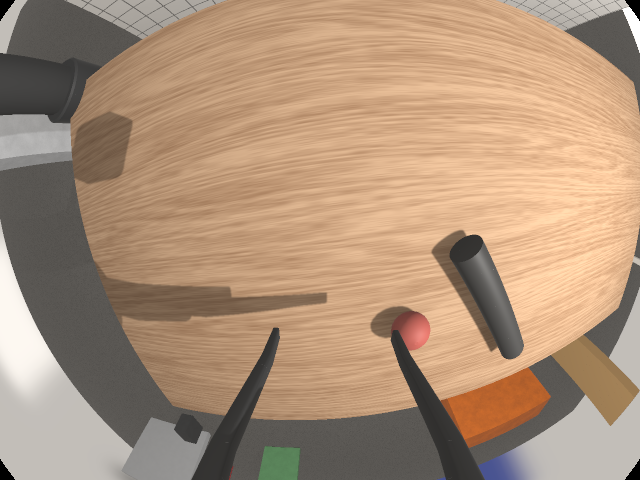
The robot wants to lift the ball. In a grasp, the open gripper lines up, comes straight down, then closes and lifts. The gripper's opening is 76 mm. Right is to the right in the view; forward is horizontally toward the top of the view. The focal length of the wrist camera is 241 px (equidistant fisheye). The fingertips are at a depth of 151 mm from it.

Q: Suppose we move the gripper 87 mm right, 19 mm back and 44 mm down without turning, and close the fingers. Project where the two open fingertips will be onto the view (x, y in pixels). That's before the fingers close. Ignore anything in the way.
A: (390, 319) and (463, 314)

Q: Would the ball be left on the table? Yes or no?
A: Yes

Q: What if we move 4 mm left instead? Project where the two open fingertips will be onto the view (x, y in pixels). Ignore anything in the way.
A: (273, 333) and (386, 336)

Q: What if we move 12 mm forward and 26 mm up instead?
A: (270, 346) and (404, 348)

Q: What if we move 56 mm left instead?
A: (205, 326) and (309, 337)

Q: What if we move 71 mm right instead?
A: (385, 333) and (477, 326)

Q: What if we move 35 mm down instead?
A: (287, 306) and (382, 308)

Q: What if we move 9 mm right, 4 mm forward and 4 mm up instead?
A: (291, 333) and (406, 333)

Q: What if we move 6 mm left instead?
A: (270, 332) and (382, 336)

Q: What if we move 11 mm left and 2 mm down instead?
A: (263, 331) and (374, 335)
